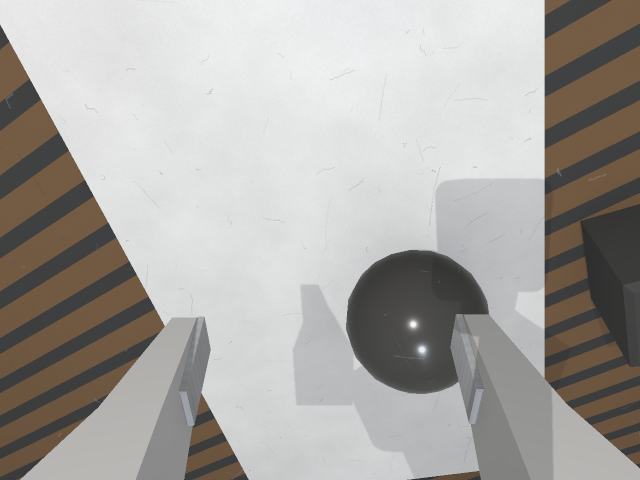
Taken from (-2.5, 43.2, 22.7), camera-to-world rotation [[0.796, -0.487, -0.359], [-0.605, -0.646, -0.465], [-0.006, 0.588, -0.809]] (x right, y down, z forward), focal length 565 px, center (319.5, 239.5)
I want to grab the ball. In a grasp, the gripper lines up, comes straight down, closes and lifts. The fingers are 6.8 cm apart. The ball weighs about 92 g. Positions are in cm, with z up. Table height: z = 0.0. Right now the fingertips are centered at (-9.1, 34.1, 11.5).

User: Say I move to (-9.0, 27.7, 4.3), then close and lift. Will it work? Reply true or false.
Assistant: false
